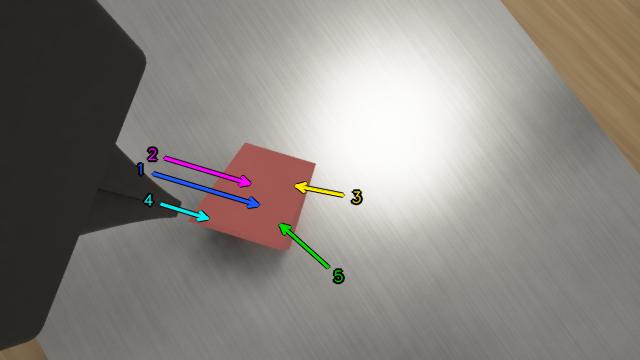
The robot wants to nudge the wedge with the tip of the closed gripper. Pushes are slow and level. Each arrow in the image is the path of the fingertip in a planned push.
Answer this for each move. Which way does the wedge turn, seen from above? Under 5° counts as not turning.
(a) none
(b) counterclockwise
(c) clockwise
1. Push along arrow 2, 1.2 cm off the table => c
